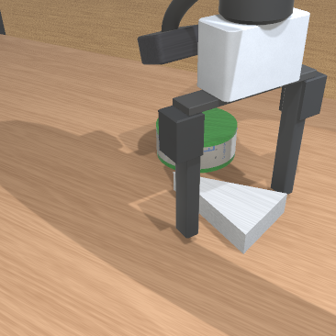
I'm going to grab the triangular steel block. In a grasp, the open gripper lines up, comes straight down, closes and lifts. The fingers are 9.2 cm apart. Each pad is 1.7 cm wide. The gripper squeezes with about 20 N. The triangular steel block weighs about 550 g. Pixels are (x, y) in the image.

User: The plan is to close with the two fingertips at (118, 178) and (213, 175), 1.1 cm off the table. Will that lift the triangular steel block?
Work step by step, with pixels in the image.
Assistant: Way in: clear.
The fingers overlap it by 1.0 cm from their tips.
They only catch its edge, so the first finger pushes it aside.
Answer: No.
